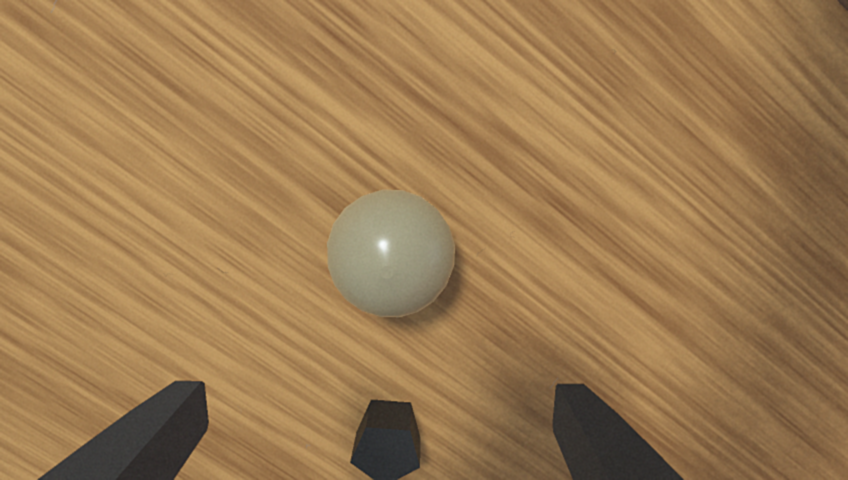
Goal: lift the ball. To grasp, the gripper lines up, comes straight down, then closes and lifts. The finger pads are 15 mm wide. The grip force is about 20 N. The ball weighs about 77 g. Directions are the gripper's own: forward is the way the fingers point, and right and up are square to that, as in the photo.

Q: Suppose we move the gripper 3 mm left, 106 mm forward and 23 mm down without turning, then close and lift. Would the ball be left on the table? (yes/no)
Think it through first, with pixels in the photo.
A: Open fingertips: [297, 323] and [486, 324]
Their height above the table: 41 mm
Way in: clear.
The fingers overlap it by 7 mm from their tips.
They only catch its edge, so the first finger pushes it aside.
Answer: yes
